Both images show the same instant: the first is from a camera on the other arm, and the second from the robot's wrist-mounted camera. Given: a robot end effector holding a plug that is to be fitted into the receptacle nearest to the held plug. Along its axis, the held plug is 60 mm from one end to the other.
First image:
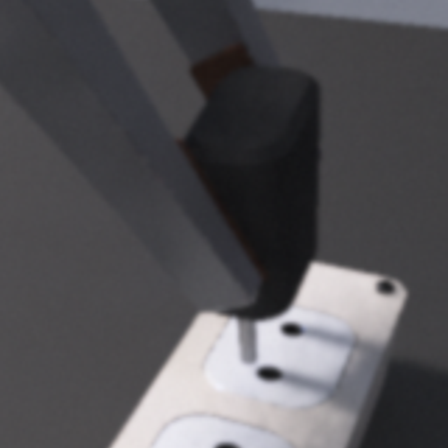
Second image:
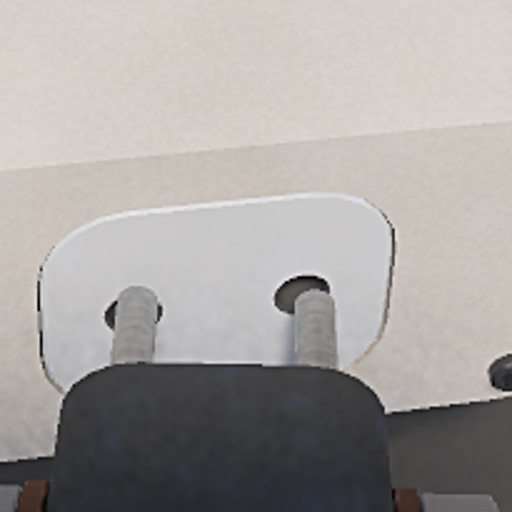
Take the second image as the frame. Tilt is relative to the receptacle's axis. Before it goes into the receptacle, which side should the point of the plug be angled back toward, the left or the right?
It should be angled back toward the left.
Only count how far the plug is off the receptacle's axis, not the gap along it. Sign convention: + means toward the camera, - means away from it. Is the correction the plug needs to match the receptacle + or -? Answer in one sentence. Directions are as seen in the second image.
The correction is -.
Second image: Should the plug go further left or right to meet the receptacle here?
left
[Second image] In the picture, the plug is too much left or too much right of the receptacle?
Too much right
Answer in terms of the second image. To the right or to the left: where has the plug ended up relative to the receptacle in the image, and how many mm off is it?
To the right, 0.9 mm
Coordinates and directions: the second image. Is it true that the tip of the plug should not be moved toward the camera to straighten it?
No
